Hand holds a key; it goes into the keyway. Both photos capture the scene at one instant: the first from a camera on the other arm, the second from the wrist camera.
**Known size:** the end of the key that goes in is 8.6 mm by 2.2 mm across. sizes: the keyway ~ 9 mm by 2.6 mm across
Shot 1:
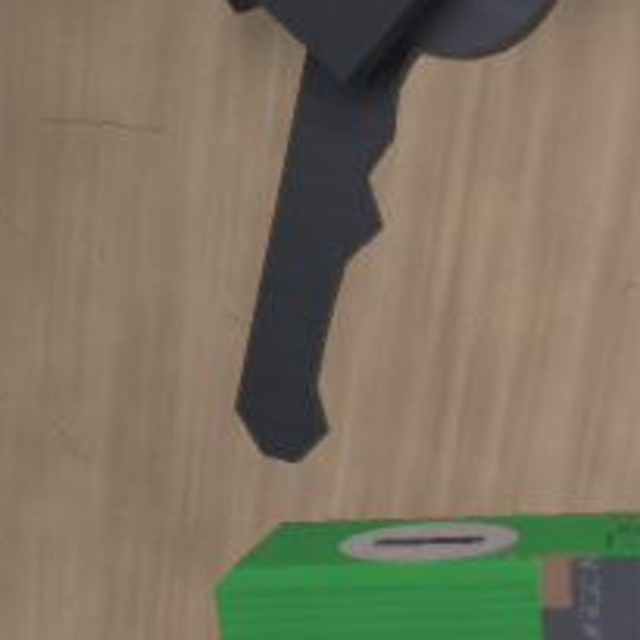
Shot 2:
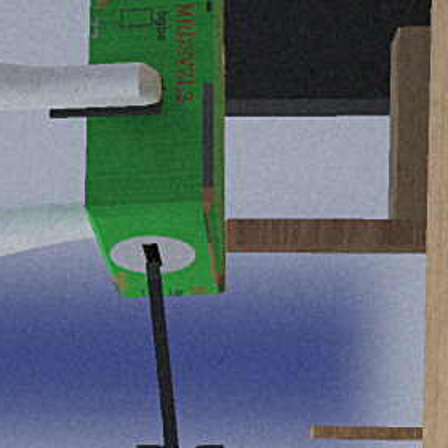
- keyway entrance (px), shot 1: (429, 541)
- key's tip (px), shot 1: (281, 458)
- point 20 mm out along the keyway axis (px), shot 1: (411, 284)
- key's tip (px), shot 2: (152, 263)
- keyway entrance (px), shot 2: (152, 255)
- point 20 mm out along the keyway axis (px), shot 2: (151, 366)
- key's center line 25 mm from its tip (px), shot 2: (168, 421)
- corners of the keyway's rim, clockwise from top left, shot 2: (141, 243), (157, 243), (163, 265), (148, 266)
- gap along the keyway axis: 6.9 mm
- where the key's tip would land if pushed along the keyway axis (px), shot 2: (152, 222)
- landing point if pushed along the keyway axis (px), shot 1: (289, 542)
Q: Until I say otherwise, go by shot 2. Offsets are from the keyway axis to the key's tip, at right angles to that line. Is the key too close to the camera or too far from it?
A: Too close
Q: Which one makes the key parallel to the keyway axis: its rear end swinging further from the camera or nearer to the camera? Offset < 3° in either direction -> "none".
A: nearer
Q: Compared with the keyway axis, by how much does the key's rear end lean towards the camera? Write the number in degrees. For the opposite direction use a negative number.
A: -16.4
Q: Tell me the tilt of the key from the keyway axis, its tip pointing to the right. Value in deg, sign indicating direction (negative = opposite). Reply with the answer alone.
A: -6.8
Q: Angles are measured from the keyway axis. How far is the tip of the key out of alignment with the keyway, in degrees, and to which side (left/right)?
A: 6.8 degrees, left
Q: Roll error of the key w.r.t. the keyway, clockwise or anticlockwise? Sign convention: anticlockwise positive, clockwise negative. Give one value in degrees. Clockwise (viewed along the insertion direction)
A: -6.3
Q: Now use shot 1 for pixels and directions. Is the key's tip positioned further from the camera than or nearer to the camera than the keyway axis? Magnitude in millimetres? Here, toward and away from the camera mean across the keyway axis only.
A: further, 3.8 mm
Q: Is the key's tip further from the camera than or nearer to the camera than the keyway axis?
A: further
